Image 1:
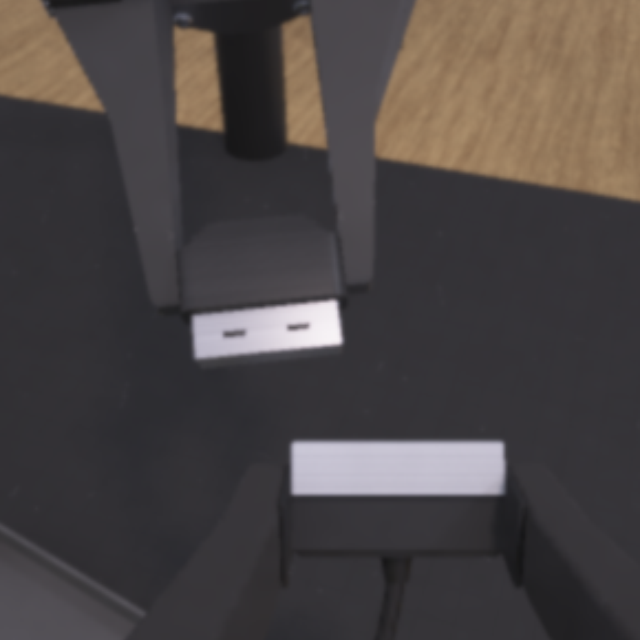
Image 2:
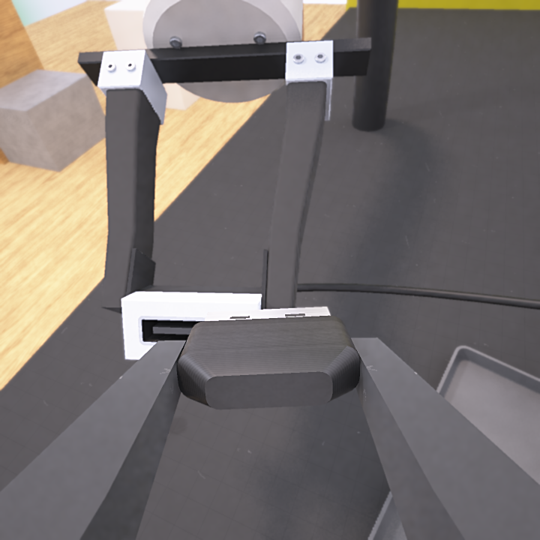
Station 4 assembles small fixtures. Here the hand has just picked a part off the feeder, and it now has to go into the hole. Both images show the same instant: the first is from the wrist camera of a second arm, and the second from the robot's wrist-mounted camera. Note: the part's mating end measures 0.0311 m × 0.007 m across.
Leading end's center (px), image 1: (270,356)
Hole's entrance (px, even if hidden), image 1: (395,445)
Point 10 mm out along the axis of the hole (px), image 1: (395,401)
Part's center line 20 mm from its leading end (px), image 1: (261,271)
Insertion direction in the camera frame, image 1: [0.00, 0.99, -0.16]
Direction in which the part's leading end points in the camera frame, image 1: [0.12, 0.95, -0.27]
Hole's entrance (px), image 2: (189,332)
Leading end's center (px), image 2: (268,321)
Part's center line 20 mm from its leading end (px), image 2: (268,360)
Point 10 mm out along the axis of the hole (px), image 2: (178,343)
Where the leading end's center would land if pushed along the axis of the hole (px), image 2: (275,303)
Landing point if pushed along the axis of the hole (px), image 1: (268,441)
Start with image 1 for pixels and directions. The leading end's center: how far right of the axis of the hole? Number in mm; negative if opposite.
-28
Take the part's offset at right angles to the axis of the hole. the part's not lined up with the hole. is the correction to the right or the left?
to the right
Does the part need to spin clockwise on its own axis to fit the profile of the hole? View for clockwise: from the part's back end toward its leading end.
Yes
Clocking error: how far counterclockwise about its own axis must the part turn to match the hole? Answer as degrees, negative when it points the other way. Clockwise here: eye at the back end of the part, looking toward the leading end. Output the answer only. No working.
-2
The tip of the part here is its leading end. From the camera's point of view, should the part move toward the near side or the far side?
Toward the far side.
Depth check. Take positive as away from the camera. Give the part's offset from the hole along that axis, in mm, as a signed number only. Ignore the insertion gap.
-9
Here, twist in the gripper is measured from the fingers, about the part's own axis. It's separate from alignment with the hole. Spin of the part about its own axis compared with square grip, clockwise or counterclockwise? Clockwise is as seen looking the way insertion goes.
Counterclockwise
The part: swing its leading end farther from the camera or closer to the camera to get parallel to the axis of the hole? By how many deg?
7° farther
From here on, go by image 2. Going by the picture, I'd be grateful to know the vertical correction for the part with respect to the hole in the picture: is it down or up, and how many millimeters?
Down, 10 mm
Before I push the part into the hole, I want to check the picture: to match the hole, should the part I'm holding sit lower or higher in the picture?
lower
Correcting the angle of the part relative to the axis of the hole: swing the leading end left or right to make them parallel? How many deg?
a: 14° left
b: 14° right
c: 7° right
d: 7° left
c
